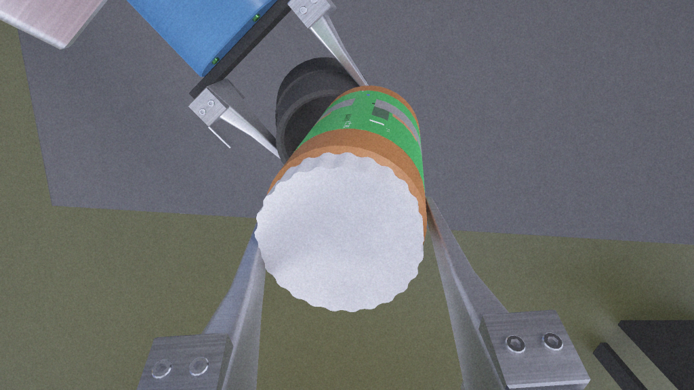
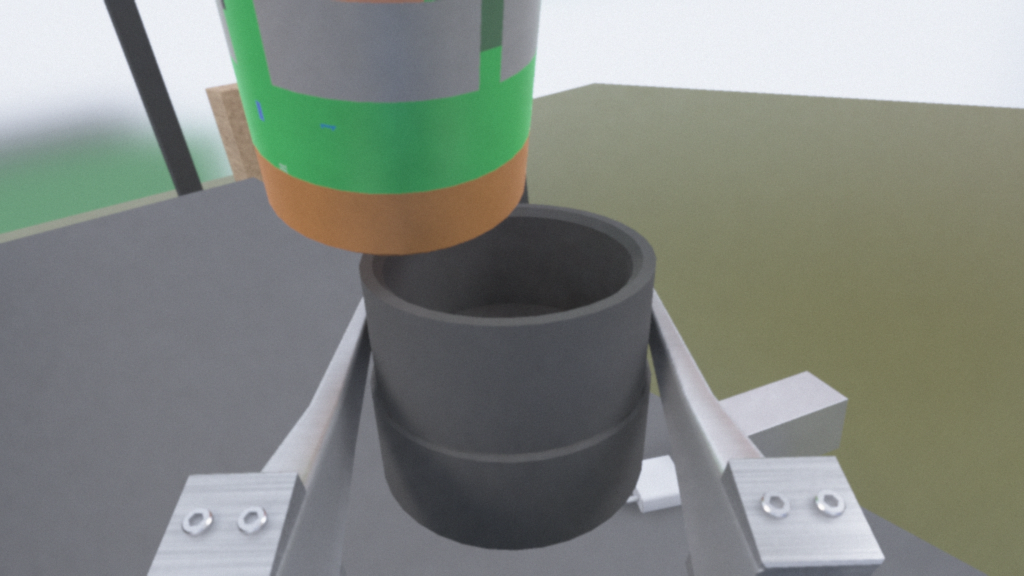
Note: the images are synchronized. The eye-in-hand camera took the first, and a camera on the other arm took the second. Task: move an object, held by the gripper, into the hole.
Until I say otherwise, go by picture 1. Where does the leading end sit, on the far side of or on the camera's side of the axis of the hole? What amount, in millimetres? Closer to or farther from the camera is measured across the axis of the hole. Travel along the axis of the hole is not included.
Camera's side, 6.7 mm
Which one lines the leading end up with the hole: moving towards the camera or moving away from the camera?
Away
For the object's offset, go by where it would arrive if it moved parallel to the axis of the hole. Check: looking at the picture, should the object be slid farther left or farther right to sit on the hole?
Farther left
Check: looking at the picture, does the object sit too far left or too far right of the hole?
Too far right
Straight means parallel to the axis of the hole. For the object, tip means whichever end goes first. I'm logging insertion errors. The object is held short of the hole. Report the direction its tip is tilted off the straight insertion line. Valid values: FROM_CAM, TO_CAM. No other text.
FROM_CAM
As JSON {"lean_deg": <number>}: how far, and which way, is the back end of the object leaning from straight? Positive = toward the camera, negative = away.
{"lean_deg": 12.6}
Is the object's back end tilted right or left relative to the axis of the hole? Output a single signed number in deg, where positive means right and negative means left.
-11.7
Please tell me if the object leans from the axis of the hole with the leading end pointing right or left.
Right
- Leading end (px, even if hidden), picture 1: [369, 134]
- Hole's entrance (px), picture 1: [330, 141]
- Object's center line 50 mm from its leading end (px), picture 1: [360, 166]
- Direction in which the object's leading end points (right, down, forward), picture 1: [0.14, -0.43, 0.89]
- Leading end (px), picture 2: [400, 180]
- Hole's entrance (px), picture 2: [507, 251]
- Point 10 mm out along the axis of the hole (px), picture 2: [506, 210]
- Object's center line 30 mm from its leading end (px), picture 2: [389, 47]
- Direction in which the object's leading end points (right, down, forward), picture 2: [-0.06, 0.72, 0.69]
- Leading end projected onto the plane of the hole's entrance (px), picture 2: [407, 245]
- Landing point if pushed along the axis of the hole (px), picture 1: [365, 122]
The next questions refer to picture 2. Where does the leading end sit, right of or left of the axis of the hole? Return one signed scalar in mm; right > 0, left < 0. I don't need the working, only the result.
-23.3
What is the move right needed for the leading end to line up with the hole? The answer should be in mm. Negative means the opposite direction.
23.3
